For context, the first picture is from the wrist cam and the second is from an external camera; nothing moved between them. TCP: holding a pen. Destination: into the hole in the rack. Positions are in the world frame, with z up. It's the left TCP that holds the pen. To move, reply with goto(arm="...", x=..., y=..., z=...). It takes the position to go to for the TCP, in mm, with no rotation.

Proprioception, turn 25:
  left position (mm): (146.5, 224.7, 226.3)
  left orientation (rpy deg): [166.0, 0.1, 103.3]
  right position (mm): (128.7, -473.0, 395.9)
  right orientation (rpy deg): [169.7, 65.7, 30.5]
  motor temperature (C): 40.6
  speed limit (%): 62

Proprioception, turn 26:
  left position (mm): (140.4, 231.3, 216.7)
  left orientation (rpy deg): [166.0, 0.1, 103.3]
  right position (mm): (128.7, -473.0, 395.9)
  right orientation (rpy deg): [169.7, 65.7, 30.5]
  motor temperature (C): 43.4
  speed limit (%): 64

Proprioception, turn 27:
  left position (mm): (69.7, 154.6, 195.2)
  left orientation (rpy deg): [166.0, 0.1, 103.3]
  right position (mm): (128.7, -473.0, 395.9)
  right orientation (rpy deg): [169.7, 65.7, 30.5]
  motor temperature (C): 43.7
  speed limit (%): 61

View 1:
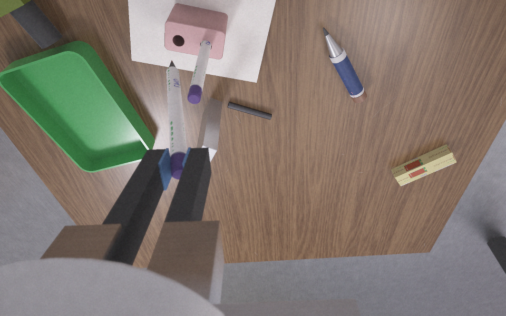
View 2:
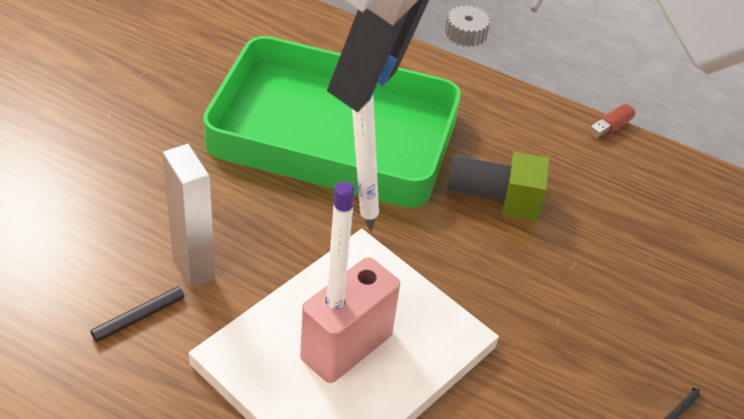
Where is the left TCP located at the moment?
(69.7, 154.6, 195.2)

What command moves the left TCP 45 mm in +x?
goto(arm="left", x=114.7, y=154.6, z=195.2)

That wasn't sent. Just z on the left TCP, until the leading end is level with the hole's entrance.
goto(arm="left", x=69.7, y=154.6, z=159.2)
